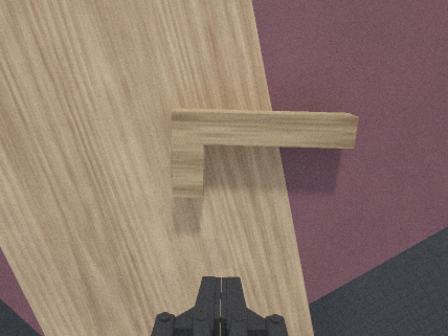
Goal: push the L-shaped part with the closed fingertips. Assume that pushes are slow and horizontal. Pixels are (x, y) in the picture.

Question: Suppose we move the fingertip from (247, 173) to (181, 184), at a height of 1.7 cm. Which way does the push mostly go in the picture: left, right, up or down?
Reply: left

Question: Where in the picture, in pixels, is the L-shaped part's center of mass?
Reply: (244, 137)

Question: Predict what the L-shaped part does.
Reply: It slides, and turns clockwise by about 10° (seen from above).
